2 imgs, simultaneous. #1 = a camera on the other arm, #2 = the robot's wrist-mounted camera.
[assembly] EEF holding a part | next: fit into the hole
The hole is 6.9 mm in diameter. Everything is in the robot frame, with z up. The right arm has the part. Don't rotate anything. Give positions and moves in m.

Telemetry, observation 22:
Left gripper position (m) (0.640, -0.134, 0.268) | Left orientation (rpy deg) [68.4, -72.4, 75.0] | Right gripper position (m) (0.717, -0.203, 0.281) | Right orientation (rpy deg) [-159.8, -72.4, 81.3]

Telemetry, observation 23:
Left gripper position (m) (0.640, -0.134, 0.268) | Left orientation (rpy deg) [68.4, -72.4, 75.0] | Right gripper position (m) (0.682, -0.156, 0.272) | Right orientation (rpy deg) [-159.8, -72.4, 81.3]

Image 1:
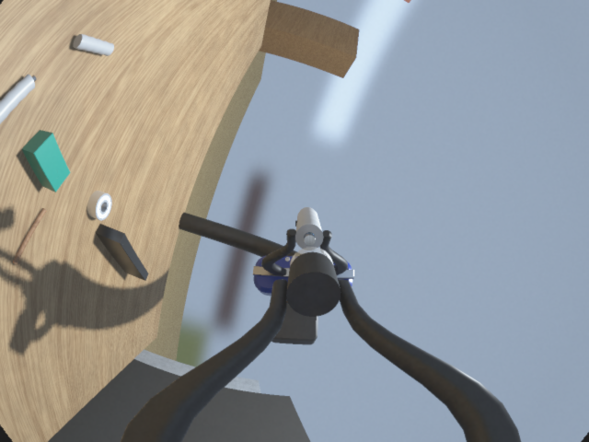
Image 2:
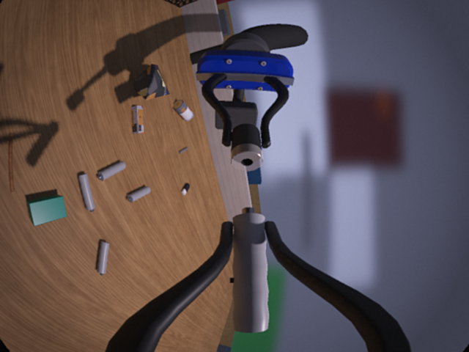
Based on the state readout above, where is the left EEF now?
(0.640, -0.134, 0.268)
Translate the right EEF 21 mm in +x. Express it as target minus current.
(0.021, 0.000, 0.000)
